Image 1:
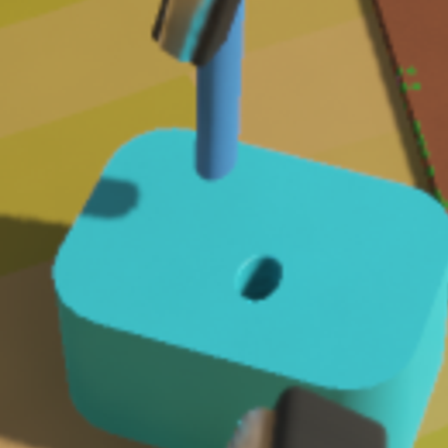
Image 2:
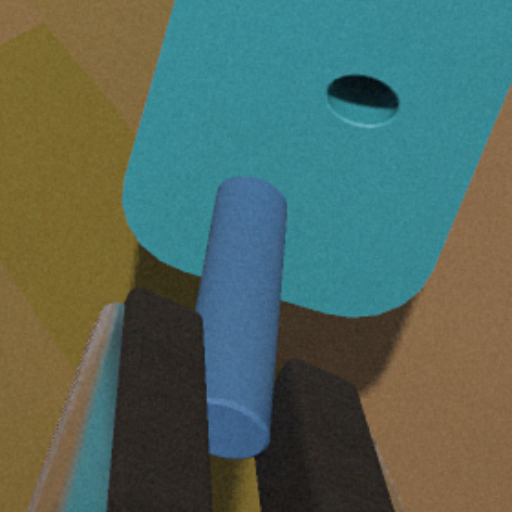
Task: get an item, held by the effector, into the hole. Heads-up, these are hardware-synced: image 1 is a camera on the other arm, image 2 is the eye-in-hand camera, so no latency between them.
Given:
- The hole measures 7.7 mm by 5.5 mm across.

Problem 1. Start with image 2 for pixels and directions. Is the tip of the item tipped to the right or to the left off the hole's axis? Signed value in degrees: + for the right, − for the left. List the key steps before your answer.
Tip at [252, 199]
30 mm back along its center line: [230, 371]
If it were straight, that would be at [223, 386]
The difference has a component of 5.9 px to the right
At about 12.35 px/mm, that's 5.9 / 12.35 = 0.5 mm
Its tail end leans asin(0.5 / 30) = 1° that way, so its tip points to the left
Final answer: -1
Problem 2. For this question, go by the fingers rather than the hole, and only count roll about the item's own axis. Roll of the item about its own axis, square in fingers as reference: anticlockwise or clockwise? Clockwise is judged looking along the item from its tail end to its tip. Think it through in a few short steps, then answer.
Across its tip, its midline runs from [218, 186] to [285, 211]
Square in the fingers, that would run from [219, 183] to [284, 214]
So it's rolled about 6° anticlockwise
Final answer: anticlockwise
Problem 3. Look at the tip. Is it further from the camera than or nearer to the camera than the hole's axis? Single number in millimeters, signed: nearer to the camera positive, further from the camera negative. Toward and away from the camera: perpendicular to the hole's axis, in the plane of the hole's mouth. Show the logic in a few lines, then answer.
Image 2: tip at [252, 199], hole at [362, 101]
Image 1: tip at [216, 162], hole at [259, 277]
Let g be the gap along the axis, d the offset away from image 2's camera, and s the offset to the right in image 2
s ≈ -10.4 mm
In image 2 it looks 10.1 mm out along the axis: 0.44 g + 0.89 d + 0.07 s = 10.1
In image 1 it looks 15.4 mm out along the axis: 0.62 g + 0.11 d - 0.78 s = 15.4
Solving: g = 10.5 mm, d = 7.0 mm
Final answer: -7.0
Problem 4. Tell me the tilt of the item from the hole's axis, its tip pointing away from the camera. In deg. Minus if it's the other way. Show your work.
Tip at [252, 199]
30 mm back along its center line: [230, 371]
If it were straight, that would be at [223, 386]
The difference has a component of 15.2 px nearer to the camera
At about 10.0 px/mm, that's 15.2 / 10.0 = 1.5 mm
Its tail end leans asin(1.5 / 30) = 3° that way, so its tip points further from the camera
Final answer: 3
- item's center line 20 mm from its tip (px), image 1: [219, 59]
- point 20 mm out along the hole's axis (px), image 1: [257, 178]
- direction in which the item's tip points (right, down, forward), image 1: [-0.08, 0.69, 0.72]
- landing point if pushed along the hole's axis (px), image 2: [260, 149]
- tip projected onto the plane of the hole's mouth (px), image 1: [218, 213]
